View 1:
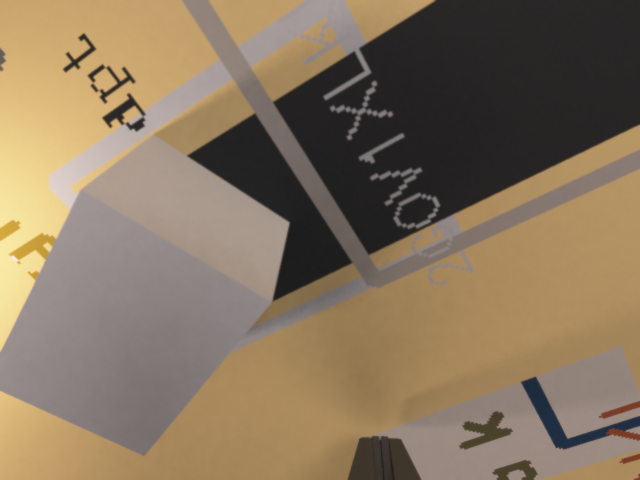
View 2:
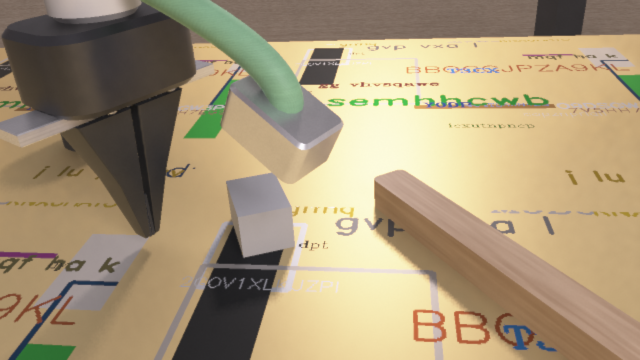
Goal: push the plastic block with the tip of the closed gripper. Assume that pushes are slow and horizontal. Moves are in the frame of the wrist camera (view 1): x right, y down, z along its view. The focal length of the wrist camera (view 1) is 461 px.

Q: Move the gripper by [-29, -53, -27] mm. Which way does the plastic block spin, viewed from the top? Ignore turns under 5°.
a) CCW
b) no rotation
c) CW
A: a
